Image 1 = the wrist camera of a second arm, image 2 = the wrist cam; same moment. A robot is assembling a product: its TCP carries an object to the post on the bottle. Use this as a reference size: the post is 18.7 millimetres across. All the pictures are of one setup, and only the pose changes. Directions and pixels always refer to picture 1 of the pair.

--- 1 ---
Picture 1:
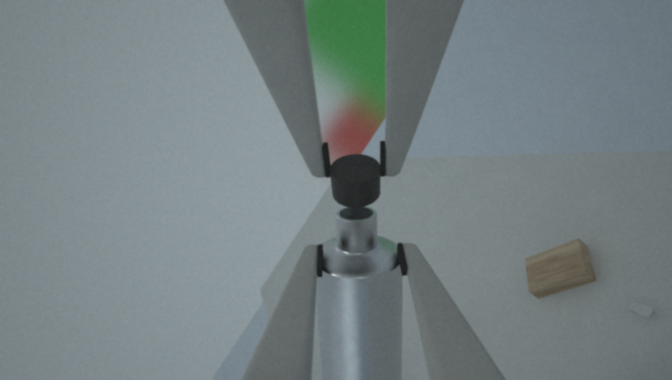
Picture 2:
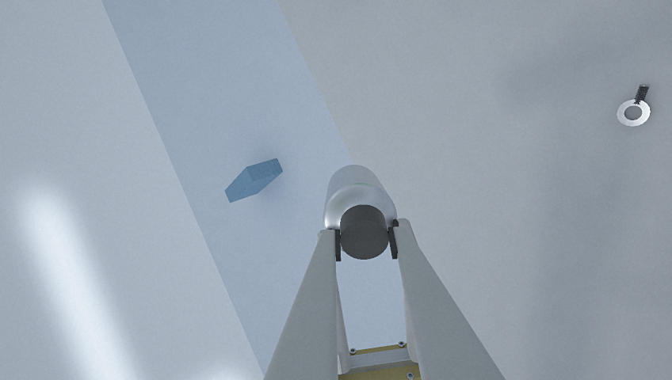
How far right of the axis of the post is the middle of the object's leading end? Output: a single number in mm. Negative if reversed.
0

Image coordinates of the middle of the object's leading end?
(356, 192)

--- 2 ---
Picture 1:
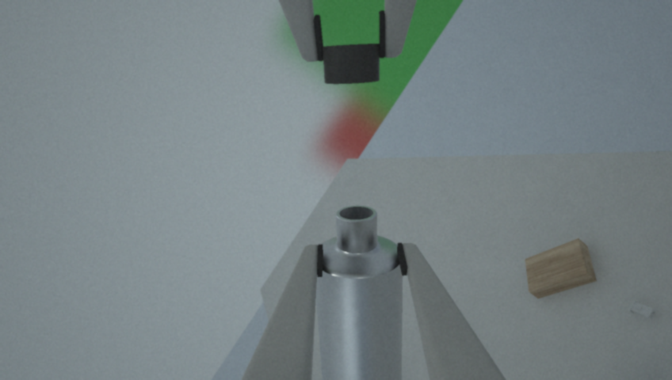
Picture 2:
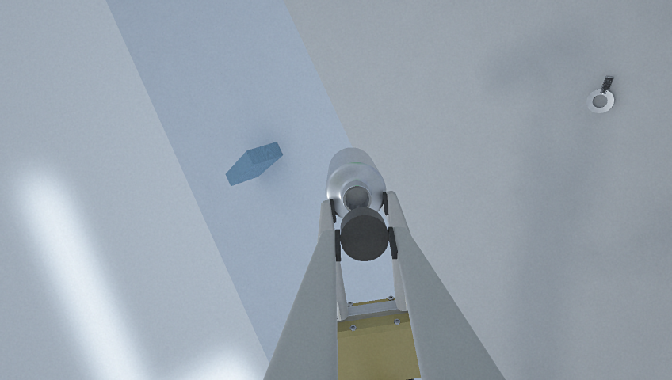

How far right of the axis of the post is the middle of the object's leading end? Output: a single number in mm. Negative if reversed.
0

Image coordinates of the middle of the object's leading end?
(351, 81)

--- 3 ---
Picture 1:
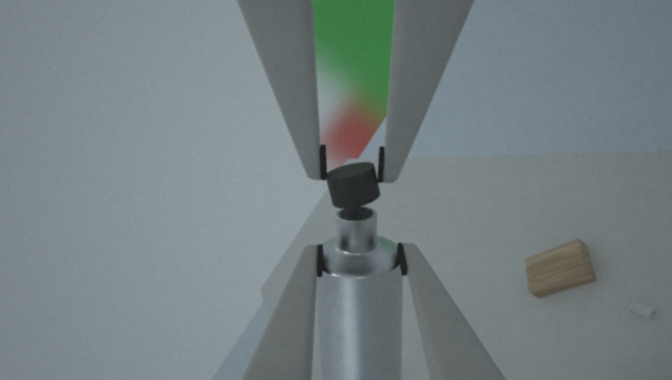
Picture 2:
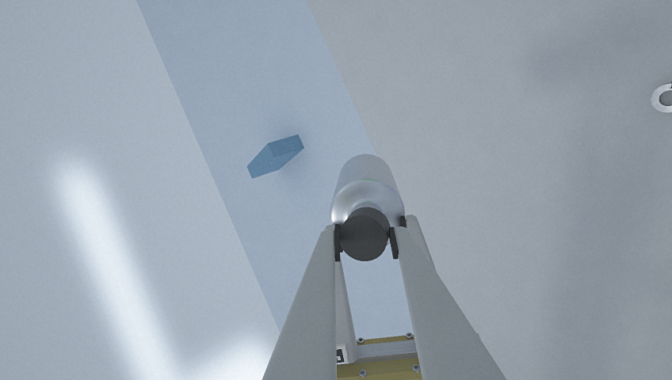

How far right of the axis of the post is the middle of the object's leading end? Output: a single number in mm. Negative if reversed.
0

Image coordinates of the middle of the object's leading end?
(356, 198)

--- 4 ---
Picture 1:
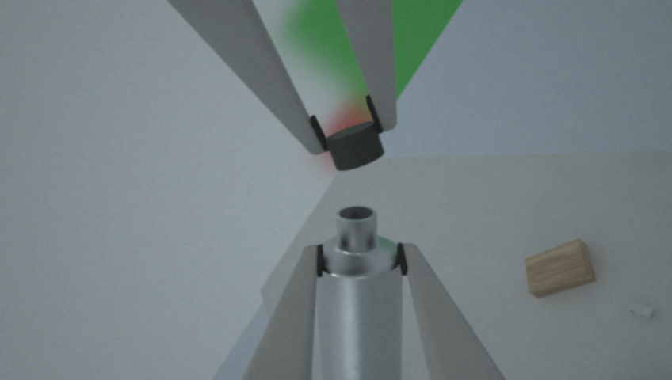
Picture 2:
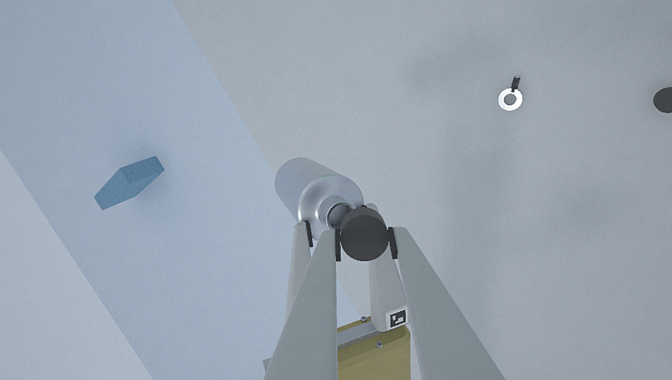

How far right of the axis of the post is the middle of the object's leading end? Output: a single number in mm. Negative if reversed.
2

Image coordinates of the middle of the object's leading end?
(360, 160)

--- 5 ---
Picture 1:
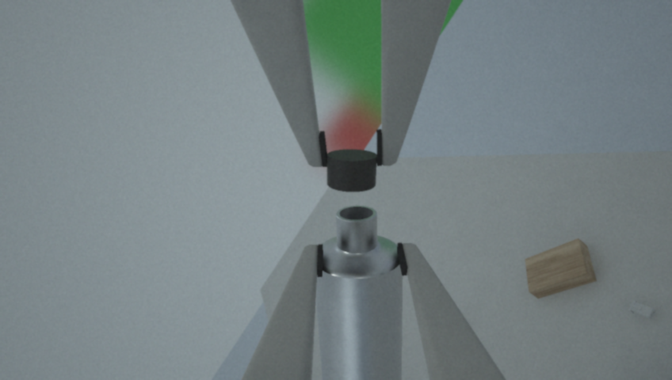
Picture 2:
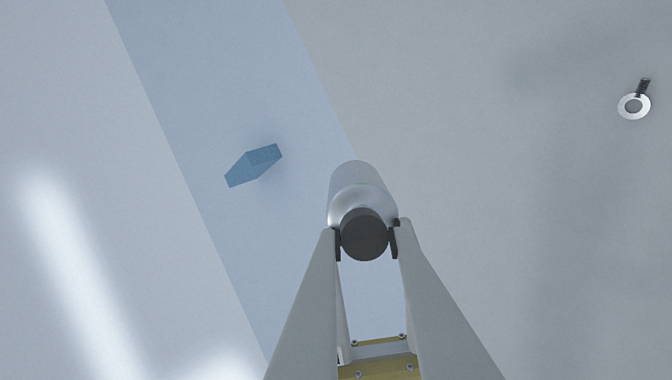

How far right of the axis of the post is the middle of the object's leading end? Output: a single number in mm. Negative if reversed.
-2

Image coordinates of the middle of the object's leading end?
(351, 184)

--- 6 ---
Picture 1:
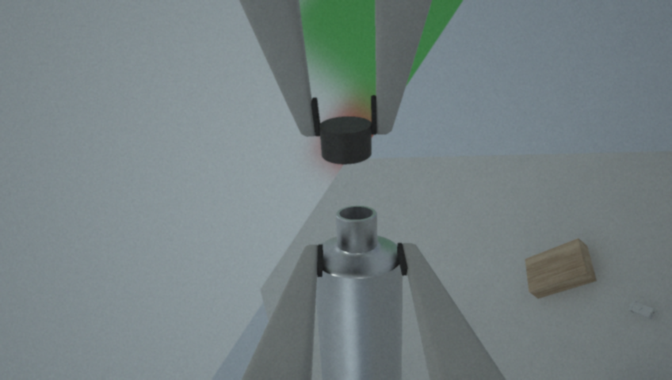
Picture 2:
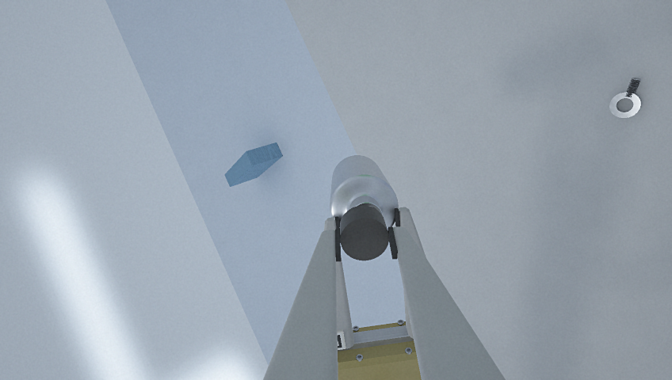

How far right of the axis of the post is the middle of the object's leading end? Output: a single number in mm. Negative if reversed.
-3

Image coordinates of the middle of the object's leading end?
(346, 154)
